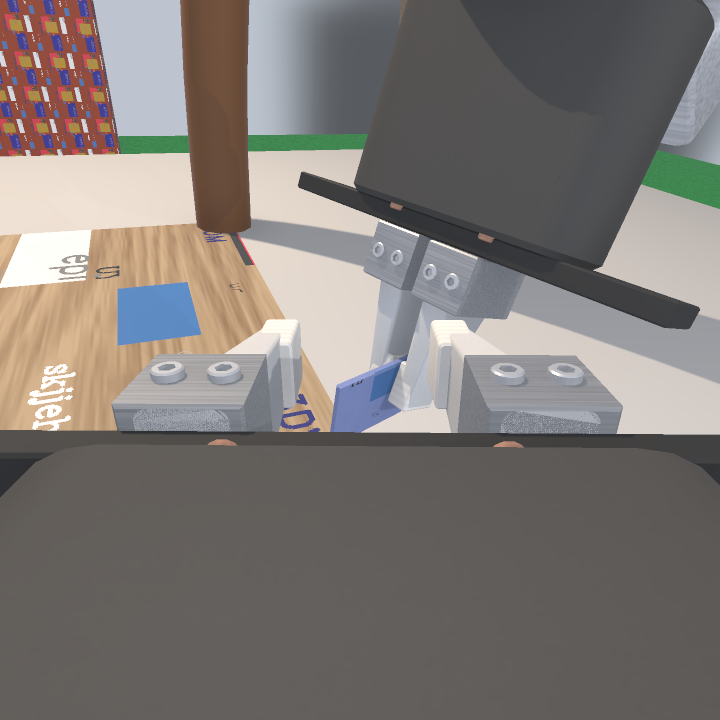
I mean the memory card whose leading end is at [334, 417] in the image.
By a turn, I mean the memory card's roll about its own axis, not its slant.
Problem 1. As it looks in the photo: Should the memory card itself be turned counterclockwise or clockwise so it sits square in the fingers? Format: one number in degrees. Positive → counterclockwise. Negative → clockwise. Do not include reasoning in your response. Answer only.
5
